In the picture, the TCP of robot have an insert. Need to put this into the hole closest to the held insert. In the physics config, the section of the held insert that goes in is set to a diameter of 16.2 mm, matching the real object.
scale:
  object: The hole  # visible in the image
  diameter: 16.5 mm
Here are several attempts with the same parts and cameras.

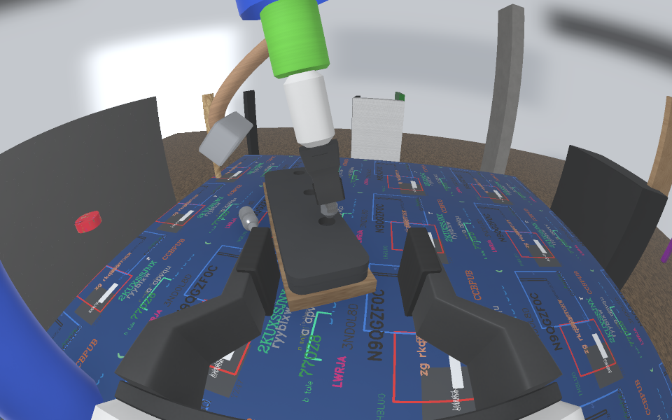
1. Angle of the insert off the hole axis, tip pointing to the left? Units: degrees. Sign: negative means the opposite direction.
-1.8
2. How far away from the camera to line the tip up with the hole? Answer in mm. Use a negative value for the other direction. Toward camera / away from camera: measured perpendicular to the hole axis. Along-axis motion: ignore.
-9
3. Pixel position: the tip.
(329, 216)
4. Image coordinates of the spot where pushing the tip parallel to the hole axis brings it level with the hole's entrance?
(329, 216)

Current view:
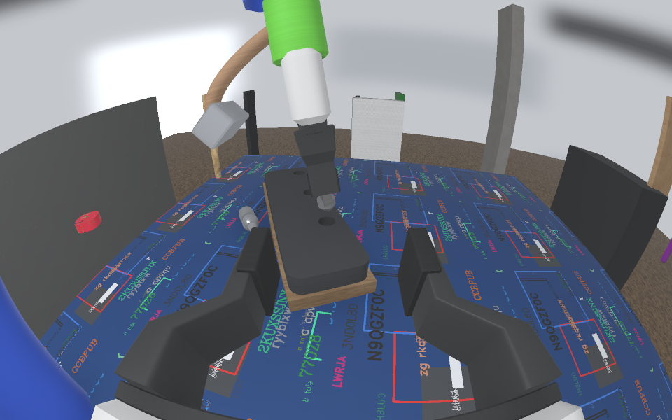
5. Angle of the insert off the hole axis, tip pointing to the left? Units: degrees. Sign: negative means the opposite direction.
-8.8
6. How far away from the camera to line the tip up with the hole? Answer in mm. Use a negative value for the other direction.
-5
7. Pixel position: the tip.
(327, 209)
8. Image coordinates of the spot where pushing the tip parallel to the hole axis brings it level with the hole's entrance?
(327, 218)

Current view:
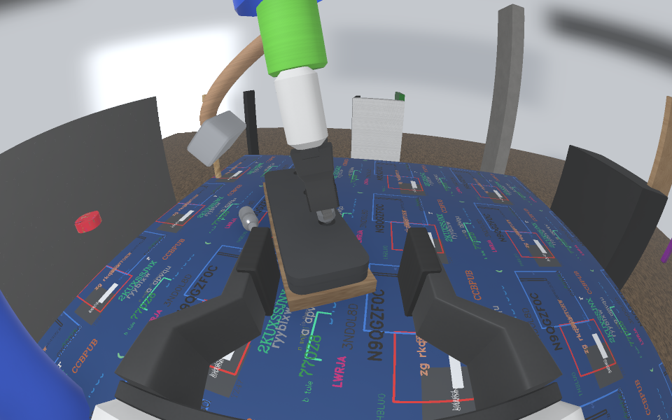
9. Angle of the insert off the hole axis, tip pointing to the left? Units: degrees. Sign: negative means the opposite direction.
-11.0
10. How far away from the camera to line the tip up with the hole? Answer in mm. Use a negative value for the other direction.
1
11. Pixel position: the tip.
(328, 221)
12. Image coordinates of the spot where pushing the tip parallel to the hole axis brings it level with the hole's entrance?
(328, 222)

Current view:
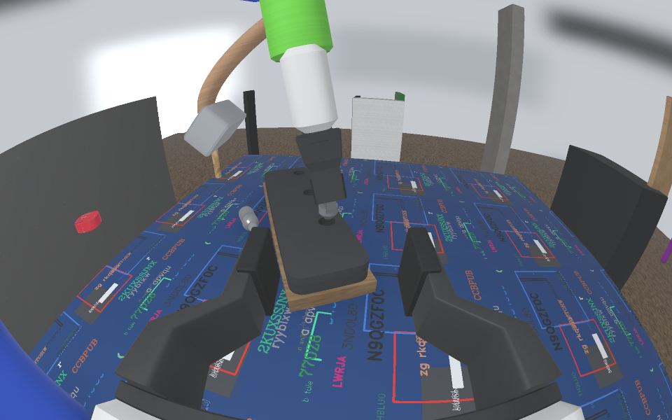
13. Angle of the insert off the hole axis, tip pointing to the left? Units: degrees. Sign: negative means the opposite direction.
0.6
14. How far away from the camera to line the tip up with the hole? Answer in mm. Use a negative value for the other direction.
13
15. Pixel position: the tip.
(328, 217)
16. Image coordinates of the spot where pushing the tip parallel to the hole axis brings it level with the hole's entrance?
(328, 229)

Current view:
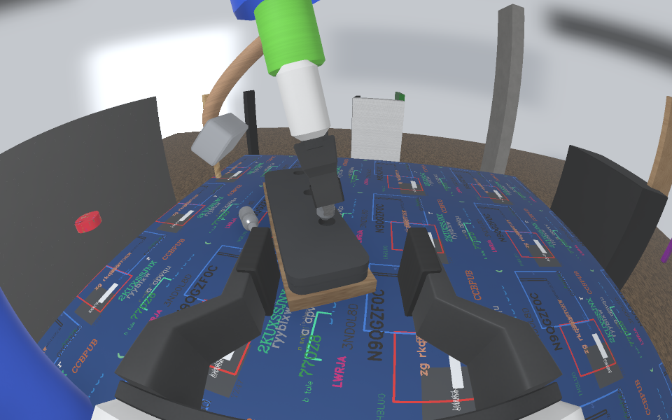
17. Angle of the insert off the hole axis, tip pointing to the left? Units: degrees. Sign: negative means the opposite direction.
5.7
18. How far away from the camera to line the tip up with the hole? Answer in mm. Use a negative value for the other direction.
0
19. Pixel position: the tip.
(324, 218)
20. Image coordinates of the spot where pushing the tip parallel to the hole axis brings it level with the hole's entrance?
(324, 221)

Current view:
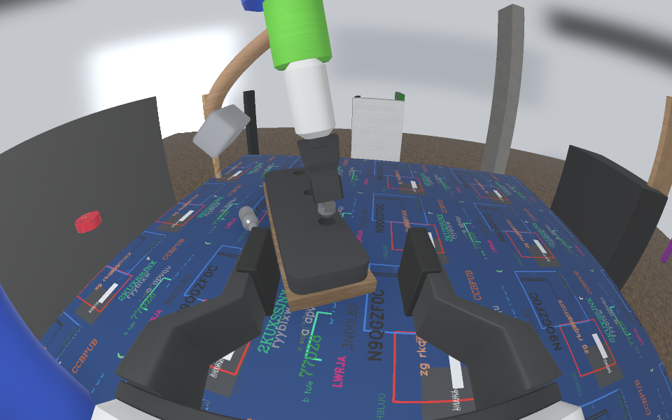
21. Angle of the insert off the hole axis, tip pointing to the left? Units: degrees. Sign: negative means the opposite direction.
0.0
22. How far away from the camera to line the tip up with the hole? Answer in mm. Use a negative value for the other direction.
0
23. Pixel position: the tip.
(326, 216)
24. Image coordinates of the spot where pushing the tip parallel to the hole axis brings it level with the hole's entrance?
(326, 221)

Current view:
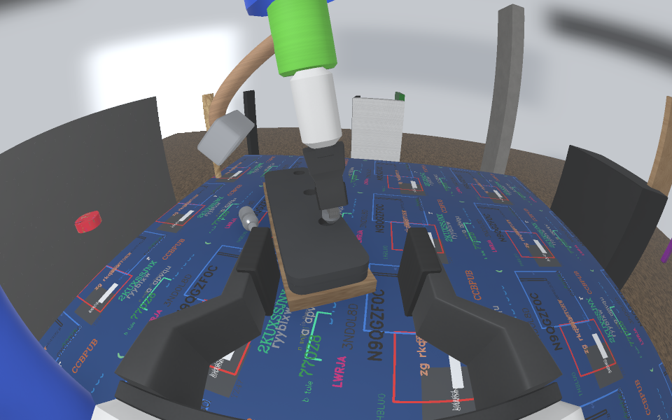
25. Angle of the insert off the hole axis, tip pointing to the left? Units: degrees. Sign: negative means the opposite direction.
0.0
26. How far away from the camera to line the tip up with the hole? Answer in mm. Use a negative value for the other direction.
1
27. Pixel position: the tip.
(330, 221)
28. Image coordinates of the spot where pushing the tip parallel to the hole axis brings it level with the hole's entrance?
(330, 221)

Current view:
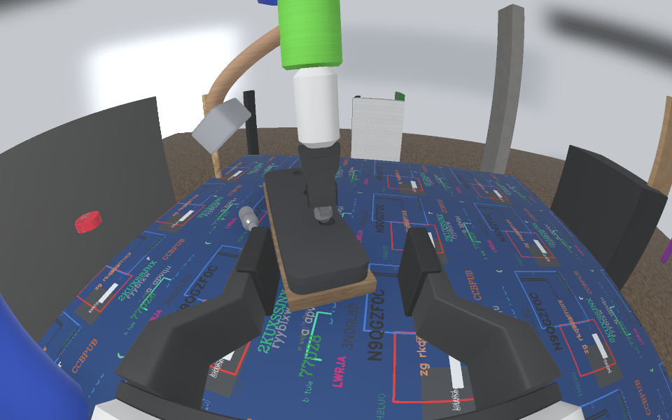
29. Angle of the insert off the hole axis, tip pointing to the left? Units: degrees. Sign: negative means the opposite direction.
-7.1
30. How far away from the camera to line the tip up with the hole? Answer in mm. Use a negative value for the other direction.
3
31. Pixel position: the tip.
(324, 220)
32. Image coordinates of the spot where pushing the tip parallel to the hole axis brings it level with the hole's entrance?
(324, 222)
